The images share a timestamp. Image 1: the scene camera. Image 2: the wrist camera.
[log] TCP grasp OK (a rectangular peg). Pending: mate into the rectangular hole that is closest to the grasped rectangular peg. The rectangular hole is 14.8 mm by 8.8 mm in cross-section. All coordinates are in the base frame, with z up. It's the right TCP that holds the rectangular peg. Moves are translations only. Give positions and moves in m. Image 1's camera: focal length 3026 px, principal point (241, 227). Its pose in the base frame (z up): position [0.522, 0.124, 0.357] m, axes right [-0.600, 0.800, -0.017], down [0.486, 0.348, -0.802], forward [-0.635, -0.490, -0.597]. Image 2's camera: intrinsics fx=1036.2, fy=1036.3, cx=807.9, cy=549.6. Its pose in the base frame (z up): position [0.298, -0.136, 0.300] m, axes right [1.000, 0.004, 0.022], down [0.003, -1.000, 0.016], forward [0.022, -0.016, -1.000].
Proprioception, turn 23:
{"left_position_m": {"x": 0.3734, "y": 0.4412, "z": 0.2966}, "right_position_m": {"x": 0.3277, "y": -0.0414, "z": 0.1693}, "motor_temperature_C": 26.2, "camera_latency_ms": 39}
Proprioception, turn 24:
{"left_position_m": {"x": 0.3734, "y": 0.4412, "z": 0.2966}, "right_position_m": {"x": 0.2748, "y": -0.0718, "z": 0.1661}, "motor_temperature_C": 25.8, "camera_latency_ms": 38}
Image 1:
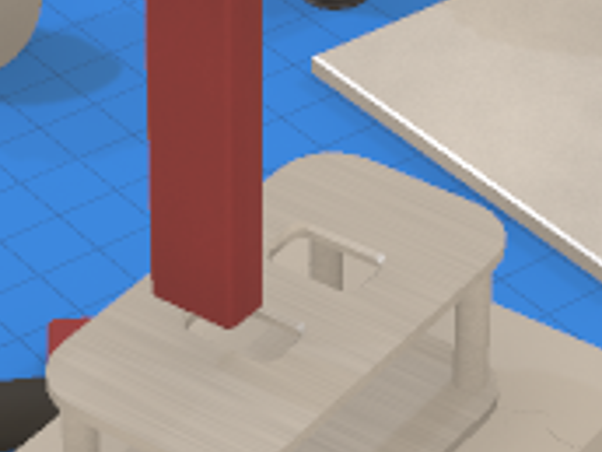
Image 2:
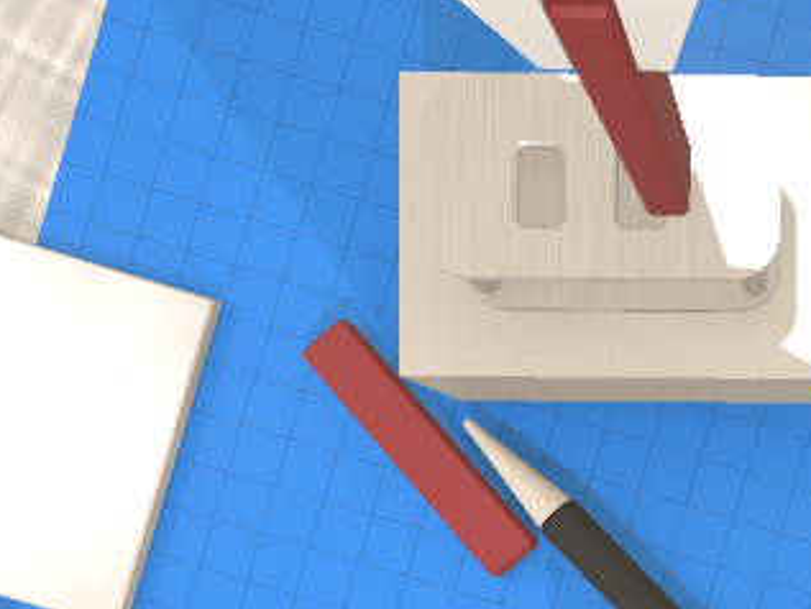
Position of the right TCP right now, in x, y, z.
{"x": 0.2748, "y": -0.0718, "z": 0.1661}
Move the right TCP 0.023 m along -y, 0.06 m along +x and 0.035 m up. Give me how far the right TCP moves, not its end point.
{"x": 0.0600, "y": -0.0230, "z": 0.0350}
